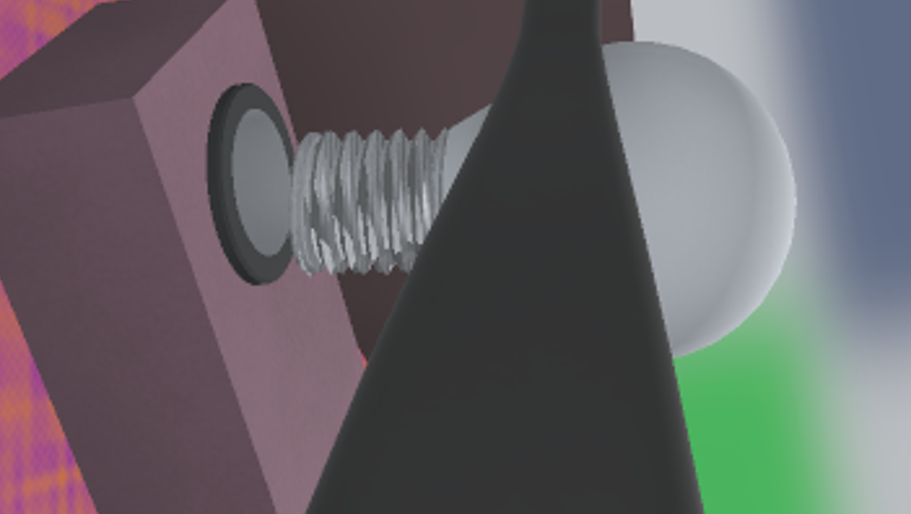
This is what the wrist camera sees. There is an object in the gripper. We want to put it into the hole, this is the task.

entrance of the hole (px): (263, 181)
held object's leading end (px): (307, 202)
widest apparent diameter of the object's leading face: 133 px
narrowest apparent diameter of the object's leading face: 34 px
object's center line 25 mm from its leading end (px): (521, 199)
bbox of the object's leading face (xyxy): [288, 136, 323, 269]
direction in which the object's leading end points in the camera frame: [-1.00, 0.01, 0.01]
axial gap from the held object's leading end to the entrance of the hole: 0.0076 m
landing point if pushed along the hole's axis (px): (244, 211)
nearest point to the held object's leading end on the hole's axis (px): (323, 172)
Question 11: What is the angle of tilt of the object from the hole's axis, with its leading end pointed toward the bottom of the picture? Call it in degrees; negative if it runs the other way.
-7.7
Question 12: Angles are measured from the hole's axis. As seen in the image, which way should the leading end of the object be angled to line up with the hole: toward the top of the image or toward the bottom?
bottom
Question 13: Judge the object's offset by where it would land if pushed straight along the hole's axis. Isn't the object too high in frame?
No
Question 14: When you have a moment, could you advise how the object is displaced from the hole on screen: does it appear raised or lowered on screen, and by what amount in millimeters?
Lowered, 3.2 mm
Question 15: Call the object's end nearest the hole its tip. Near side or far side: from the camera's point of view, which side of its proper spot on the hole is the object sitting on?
Near side
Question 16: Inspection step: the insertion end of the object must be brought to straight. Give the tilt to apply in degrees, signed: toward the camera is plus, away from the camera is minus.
-4.9°
